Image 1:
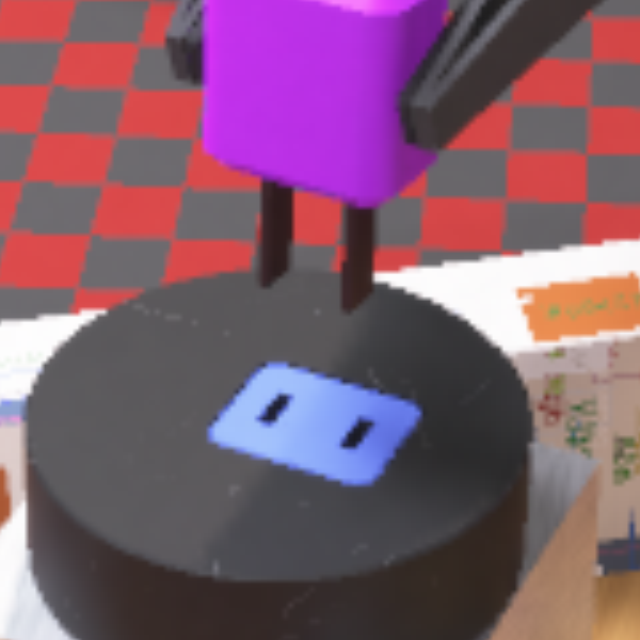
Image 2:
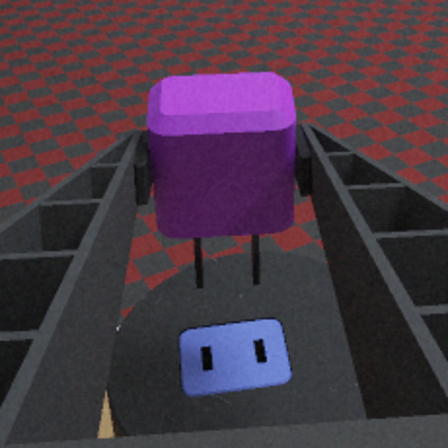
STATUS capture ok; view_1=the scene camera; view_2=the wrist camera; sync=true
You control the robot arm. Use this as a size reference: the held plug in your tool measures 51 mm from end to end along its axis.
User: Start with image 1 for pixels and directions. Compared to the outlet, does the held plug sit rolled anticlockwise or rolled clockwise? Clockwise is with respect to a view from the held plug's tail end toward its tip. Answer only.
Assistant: Clockwise

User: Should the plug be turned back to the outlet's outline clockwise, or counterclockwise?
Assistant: counterclockwise

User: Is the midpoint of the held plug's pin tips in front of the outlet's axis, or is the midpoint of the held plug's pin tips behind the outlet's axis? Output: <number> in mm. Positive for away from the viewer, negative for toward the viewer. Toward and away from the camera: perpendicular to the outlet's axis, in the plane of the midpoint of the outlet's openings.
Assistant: -1.1

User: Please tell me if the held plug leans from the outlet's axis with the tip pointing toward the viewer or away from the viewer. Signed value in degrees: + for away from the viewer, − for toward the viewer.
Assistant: -5

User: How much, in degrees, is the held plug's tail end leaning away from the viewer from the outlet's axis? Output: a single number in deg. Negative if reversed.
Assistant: 5

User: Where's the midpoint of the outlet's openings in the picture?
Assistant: [316, 421]

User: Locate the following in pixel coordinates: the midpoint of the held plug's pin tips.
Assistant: [315, 291]

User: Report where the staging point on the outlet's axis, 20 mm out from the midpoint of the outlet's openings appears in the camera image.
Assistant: [318, 304]

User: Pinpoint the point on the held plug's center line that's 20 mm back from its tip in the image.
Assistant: [320, 160]

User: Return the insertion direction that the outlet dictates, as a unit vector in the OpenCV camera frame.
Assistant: [-0.06, 0.86, 0.51]

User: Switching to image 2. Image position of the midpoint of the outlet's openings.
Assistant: [233, 354]

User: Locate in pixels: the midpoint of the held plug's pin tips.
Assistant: [227, 277]

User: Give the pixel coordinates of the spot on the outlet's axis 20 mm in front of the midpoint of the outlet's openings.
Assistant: [229, 290]

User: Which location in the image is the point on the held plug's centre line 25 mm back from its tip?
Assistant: [224, 192]

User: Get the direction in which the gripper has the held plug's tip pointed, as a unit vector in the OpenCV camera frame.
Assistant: [0.00, 0.87, 0.50]

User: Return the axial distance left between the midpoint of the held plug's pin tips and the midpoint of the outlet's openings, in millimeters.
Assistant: 22.9

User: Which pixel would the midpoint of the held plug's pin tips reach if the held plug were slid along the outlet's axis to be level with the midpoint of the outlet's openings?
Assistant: [233, 350]

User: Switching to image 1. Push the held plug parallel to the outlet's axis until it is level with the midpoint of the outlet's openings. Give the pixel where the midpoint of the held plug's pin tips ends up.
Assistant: [312, 426]

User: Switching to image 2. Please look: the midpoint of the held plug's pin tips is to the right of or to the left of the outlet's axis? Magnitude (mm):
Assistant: 0.0 mm
